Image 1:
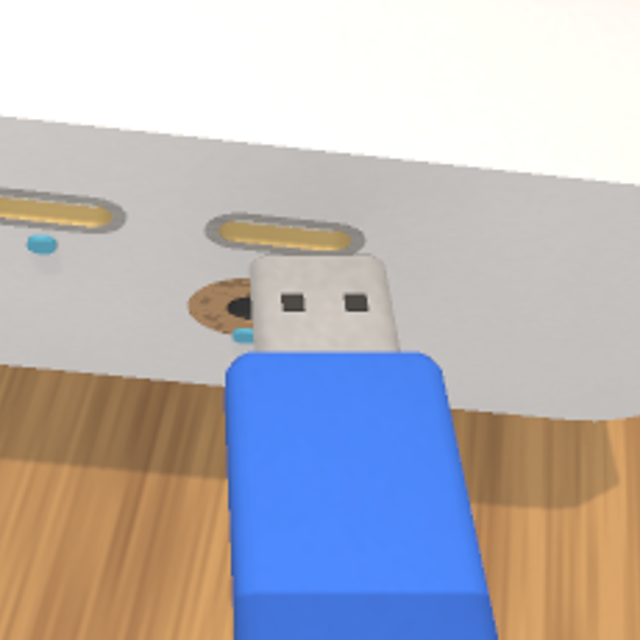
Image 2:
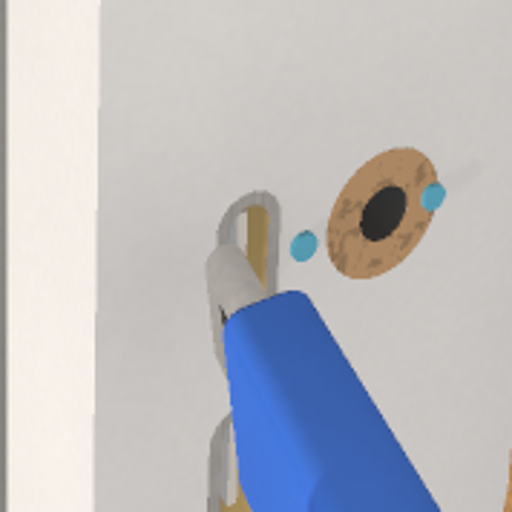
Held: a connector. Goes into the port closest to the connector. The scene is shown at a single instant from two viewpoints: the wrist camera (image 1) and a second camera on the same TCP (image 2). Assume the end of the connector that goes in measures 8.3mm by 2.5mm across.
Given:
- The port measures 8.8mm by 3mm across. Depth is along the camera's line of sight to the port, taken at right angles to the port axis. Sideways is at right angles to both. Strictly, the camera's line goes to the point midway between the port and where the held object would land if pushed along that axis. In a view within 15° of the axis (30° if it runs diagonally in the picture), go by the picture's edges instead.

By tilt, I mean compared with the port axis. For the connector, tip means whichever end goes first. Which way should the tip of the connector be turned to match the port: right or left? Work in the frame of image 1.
Right
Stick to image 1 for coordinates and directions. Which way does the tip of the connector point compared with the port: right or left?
Left
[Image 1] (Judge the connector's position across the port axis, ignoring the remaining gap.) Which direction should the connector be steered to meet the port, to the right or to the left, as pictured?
It should be steered to the left.
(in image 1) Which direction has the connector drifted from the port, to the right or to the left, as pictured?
It has drifted to the right.
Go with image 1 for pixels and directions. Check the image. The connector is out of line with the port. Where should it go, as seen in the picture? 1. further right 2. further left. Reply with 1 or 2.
2
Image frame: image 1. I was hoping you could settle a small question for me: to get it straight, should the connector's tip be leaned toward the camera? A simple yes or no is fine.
Yes
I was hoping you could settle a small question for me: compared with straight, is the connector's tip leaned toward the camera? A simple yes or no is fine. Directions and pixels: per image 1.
No
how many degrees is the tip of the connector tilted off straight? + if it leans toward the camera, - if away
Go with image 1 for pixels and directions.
-9°
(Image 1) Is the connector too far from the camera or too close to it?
Too close to the camera, by 3.1 mm.
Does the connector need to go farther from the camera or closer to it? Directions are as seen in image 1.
Farther from the camera, by 3.1 mm.
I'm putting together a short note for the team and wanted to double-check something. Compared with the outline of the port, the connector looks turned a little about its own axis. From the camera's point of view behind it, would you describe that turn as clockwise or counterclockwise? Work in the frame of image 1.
Counterclockwise
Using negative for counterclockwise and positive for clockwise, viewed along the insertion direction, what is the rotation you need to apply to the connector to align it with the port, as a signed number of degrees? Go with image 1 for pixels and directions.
+7°
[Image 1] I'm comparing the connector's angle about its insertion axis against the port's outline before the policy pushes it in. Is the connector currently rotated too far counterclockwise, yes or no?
Yes.
